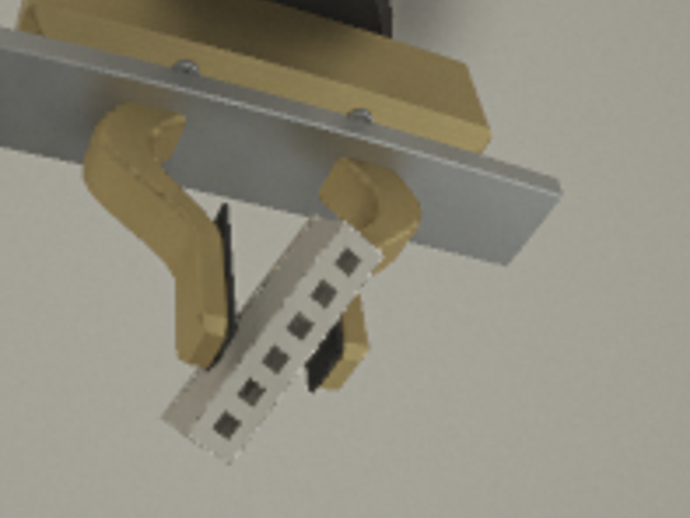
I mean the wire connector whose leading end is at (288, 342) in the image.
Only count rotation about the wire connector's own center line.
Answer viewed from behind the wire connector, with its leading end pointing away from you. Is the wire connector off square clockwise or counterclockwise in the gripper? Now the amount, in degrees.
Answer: Counterclockwise, 26 degrees

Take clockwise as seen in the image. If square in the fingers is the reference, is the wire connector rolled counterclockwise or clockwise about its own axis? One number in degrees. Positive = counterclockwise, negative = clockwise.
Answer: -26
